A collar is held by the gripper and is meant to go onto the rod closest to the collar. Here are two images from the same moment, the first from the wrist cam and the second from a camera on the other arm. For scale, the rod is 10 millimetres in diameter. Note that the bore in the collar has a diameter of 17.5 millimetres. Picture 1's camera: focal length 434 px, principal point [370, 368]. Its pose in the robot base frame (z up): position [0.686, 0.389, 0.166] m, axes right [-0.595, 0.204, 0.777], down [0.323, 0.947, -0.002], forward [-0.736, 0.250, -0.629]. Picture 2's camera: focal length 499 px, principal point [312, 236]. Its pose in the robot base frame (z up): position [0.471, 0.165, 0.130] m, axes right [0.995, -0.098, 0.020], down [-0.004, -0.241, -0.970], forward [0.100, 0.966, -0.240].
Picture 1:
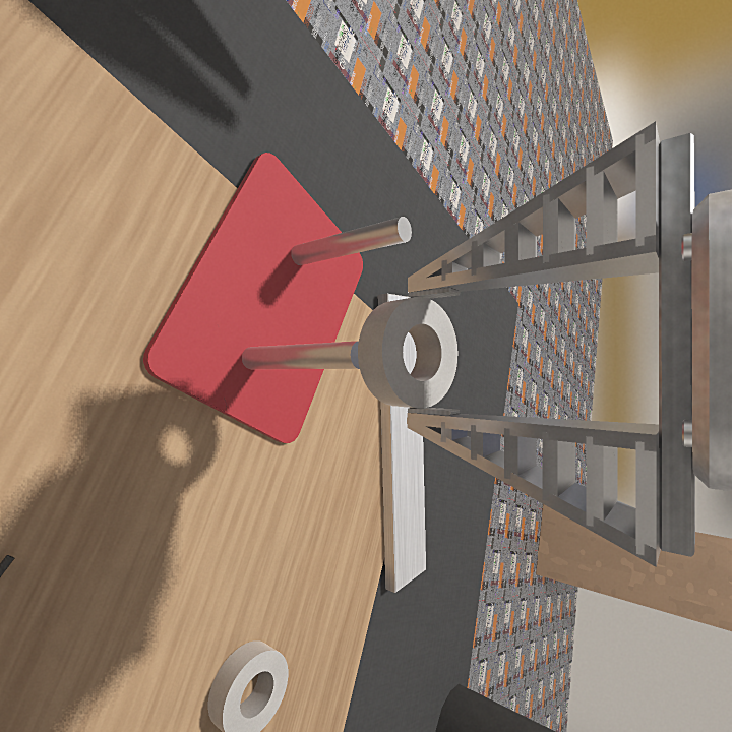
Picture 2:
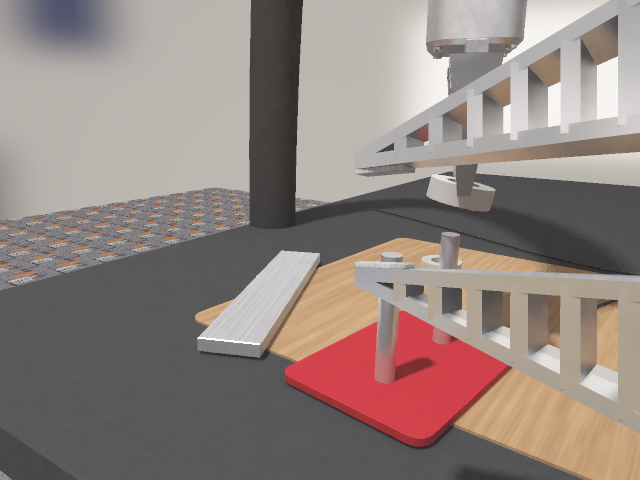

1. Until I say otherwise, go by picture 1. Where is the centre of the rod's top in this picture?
[359, 355]
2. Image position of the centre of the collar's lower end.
[397, 353]
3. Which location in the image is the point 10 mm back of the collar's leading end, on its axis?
[420, 352]
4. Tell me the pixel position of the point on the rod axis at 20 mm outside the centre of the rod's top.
[406, 353]
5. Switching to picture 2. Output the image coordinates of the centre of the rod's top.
[450, 234]
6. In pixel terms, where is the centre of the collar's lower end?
[457, 202]
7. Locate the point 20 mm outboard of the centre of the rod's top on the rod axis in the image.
[454, 198]
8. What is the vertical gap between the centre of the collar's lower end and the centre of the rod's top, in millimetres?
17.8
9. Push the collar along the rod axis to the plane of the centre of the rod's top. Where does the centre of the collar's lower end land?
[454, 234]
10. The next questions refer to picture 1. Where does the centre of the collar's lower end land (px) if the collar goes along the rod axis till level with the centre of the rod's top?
[356, 354]
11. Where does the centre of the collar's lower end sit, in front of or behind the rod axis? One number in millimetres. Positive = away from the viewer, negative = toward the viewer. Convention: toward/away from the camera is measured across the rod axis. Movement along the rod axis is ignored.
-2.0
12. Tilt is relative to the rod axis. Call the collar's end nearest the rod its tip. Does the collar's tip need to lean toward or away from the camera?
It needs to lean toward the camera.
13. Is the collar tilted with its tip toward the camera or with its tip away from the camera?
It's tilted 10° with its tip away from the camera.
